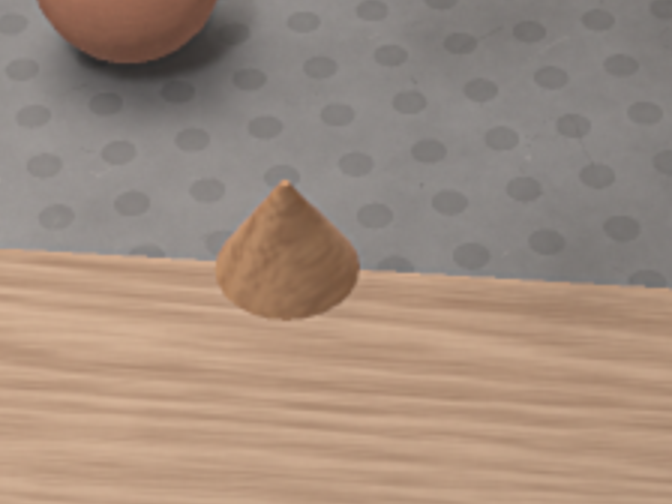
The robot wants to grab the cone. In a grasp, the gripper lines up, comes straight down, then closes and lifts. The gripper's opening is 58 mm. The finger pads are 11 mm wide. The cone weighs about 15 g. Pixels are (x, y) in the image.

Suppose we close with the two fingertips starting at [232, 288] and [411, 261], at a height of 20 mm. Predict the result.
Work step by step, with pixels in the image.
Way in: clear.
Between the pads: nothing. They close 7 mm to the side of it.
Answer: The fingers miss it, and close on air.
